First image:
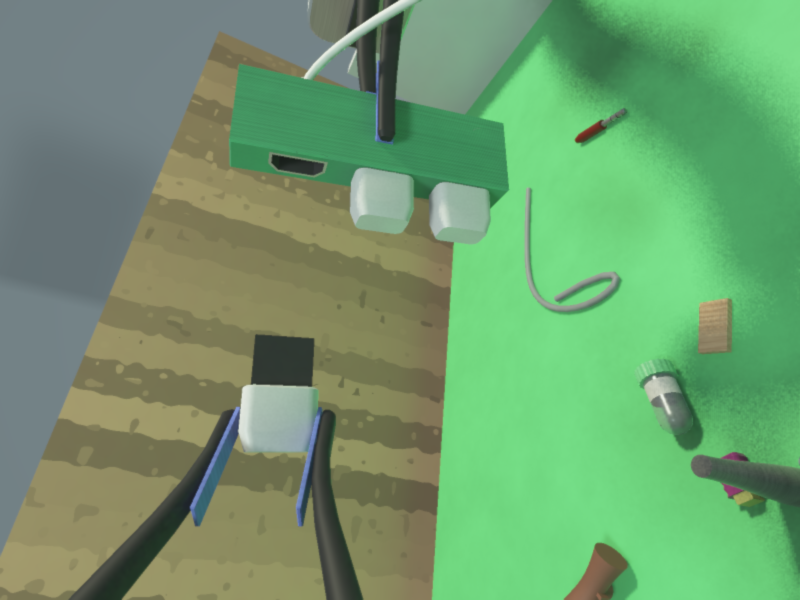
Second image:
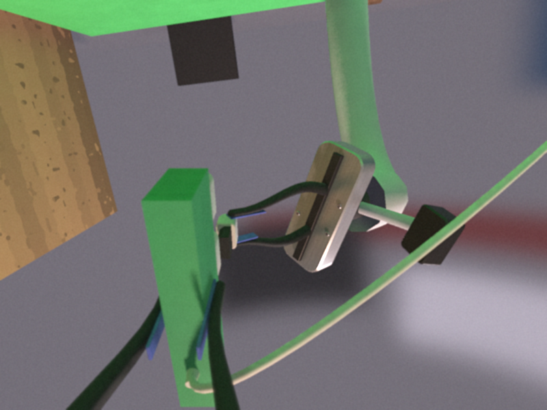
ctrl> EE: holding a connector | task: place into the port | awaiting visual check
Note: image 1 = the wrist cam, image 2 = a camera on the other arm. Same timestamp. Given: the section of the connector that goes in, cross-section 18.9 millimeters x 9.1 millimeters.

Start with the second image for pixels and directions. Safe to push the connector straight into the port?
Yes. It's lined up and straight, so push it straight in.
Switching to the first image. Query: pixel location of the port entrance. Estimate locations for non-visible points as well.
[297, 165]
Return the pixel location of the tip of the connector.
[284, 339]
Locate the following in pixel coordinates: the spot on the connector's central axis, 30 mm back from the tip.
[277, 432]
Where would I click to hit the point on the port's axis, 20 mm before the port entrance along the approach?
[293, 212]
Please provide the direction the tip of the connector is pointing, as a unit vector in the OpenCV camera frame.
[-0.01, -0.95, 0.32]
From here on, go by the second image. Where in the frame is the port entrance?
[206, 317]
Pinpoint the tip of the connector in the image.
[223, 248]
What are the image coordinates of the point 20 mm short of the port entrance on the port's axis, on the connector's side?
[212, 292]
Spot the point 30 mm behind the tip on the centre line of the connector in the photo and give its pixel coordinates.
[228, 227]
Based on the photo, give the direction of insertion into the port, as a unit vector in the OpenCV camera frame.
[0.00, 0.44, -0.90]
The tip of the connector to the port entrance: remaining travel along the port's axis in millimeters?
67.5 mm
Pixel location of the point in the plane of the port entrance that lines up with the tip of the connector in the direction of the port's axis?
[206, 317]
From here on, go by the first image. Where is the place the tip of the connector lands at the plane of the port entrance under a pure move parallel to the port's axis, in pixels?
[297, 165]
